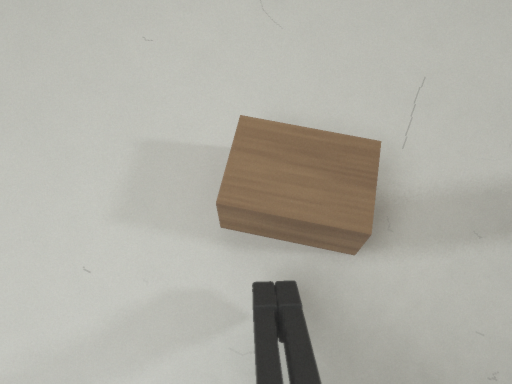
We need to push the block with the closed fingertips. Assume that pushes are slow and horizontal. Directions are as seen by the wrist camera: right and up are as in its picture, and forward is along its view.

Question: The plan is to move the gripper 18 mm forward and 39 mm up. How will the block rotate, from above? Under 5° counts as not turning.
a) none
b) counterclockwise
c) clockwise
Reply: c

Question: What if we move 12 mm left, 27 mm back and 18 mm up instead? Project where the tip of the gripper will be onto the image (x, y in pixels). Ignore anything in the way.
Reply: [240, 263]
